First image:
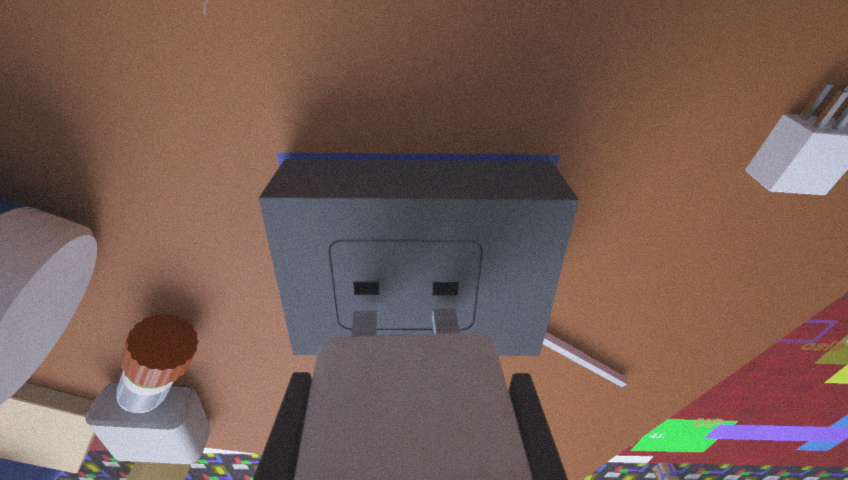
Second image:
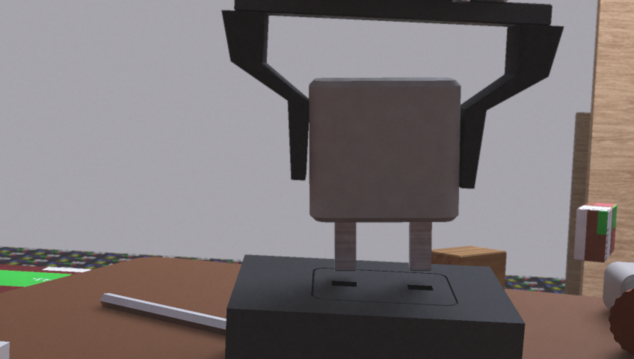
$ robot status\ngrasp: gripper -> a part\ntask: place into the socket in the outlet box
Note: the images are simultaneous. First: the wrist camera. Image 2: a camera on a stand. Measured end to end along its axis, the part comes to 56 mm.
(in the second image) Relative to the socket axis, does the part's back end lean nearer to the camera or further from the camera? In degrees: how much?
1° further

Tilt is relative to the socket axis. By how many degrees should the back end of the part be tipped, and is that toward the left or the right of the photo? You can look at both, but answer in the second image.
3°, toward the right.

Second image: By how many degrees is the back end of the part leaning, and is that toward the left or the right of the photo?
3°, toward the left.

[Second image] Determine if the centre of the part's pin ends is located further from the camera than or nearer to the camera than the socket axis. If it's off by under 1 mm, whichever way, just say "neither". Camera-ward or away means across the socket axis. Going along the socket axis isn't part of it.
Further

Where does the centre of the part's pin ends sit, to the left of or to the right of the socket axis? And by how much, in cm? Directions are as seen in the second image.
0.02 cm left
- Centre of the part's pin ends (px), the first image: (404, 313)
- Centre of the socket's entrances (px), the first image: (405, 288)
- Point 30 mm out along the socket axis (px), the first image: (403, 377)
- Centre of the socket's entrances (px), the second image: (382, 285)
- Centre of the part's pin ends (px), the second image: (382, 269)
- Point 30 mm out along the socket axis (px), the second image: (388, 183)
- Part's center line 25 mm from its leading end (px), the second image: (383, 186)
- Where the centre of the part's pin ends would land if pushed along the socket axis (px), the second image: (382, 279)
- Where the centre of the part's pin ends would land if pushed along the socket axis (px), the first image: (404, 306)

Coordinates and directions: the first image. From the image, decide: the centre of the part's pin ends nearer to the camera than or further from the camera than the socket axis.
Further

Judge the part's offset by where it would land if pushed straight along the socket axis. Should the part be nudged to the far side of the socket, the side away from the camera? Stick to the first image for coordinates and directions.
No
